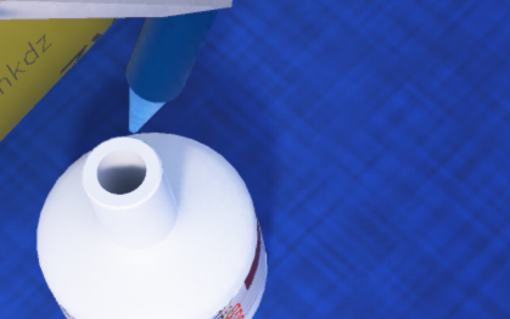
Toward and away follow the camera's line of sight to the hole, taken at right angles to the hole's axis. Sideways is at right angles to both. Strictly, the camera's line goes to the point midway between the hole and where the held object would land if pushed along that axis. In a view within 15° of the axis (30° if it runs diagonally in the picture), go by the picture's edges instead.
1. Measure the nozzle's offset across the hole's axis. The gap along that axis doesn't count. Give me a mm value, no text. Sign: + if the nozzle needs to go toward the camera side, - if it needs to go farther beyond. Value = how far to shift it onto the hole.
0.9
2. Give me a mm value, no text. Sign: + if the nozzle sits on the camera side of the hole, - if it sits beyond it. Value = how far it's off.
-0.9
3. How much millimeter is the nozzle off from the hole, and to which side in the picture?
4.7 mm to the right
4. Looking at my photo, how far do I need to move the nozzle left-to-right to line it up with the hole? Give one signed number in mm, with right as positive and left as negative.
-4.7 mm
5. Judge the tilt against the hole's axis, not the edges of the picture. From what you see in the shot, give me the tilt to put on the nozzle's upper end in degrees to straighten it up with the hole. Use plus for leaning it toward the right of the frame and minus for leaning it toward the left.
-20°
